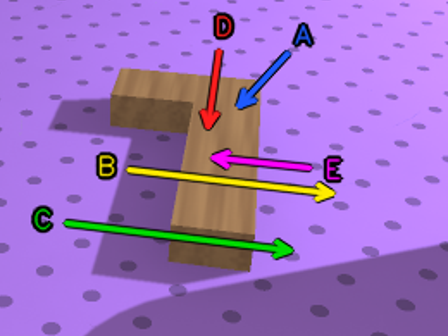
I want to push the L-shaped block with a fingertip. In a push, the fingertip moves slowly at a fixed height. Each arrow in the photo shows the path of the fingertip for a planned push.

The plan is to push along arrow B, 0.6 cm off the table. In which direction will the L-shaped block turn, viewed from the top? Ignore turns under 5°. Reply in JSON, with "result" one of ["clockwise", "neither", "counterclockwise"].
{"result": "counterclockwise"}
